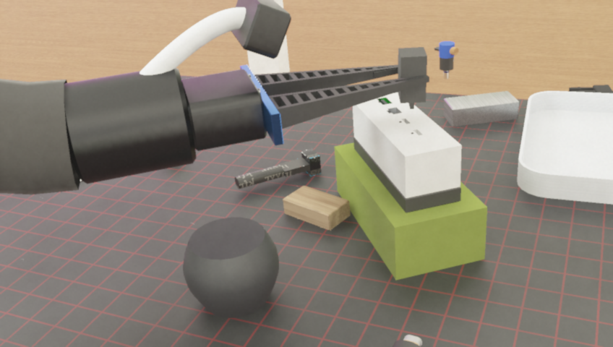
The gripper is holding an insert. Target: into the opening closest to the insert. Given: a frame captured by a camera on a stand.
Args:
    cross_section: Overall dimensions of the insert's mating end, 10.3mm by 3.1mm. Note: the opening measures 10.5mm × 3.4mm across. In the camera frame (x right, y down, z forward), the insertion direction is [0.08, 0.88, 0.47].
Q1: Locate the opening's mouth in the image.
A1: (405,121)
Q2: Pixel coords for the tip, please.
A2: (411,106)
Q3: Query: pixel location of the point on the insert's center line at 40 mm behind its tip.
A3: (412,55)
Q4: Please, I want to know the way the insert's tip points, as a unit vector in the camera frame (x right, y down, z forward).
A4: [0.06, 0.86, 0.50]
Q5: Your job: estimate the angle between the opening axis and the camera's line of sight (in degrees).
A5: 66 degrees
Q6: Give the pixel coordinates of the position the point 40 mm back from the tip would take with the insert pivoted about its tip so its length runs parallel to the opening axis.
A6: (410,55)
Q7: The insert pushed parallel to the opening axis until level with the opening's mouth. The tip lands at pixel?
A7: (411,120)
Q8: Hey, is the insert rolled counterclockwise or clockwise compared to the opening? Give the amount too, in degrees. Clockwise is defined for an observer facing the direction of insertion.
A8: Can't tell exactly from this view: somewhere between 29 degrees clockwise and 5 degrees counterclockwise. I'd look again from closer, or from another side.
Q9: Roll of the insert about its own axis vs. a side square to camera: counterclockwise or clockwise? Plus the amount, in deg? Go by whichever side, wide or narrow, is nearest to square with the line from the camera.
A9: Can't tell exactly from this view: somewhere between 2 degrees counterclockwise and 37 degrees counterclockwise. A closer look or another angle would help.
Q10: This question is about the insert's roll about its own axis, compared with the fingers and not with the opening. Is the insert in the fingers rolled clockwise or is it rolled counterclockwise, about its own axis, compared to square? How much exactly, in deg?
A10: Can't tell exactly from this view: probably between 28 degrees clockwise and 7 degrees counterclockwise. I'd look again from closer, or from another side.
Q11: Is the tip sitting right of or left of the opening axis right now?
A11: right
